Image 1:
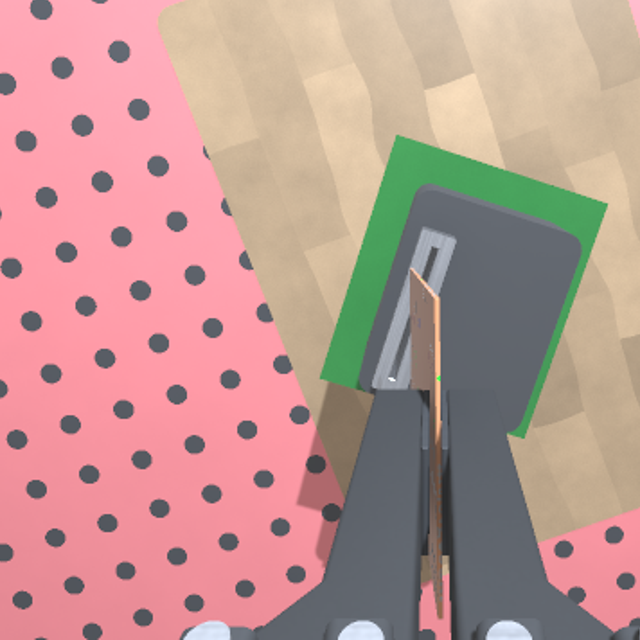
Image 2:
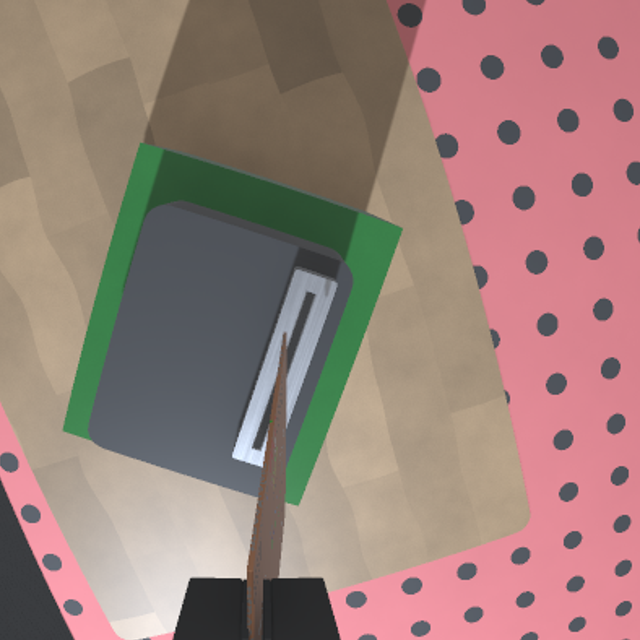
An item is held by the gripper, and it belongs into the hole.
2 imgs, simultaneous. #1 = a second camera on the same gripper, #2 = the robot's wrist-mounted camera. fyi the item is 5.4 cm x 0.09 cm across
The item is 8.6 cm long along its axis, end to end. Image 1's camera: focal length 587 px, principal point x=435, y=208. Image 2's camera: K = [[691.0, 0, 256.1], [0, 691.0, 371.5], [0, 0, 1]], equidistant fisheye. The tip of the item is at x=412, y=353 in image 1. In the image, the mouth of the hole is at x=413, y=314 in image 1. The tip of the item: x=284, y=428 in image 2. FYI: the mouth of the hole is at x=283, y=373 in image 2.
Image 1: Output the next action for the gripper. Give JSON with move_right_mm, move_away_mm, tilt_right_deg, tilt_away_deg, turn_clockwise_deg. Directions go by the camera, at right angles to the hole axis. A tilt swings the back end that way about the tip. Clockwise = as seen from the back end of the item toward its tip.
{"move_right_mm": 0.3, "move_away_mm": 1.3, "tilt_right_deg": -3, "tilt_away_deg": 9, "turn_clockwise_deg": 18}
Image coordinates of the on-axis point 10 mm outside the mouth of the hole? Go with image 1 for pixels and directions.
x=413, y=322
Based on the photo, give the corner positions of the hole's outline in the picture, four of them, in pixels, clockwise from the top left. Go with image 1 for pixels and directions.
x=432, y=247, x=438, y=249, x=395, y=379, x=388, y=378
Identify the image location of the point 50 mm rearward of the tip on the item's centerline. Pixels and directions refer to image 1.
x=423, y=397
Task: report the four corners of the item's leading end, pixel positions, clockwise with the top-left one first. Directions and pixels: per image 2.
x=283, y=337, x=287, y=337, x=285, y=507, x=282, y=507
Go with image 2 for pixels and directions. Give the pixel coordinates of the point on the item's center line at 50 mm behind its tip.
x=270, y=552
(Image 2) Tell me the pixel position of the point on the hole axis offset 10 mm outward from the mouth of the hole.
x=283, y=382
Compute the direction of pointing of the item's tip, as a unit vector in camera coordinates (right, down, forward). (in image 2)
[0.09, -0.42, 0.90]
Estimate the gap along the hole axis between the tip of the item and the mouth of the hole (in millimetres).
46.2 mm
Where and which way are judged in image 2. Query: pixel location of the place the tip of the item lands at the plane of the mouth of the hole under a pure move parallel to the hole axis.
x=283, y=377
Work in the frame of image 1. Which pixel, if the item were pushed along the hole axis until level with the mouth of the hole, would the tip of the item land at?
x=412, y=311
